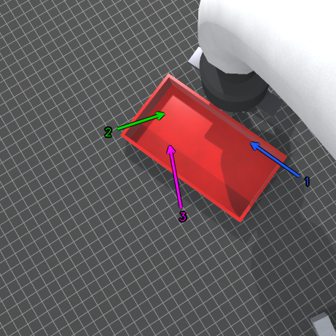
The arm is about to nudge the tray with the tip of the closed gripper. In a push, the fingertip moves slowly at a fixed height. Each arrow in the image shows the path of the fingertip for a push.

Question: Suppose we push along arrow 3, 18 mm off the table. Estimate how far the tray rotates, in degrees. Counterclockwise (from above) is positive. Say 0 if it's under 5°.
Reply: -20
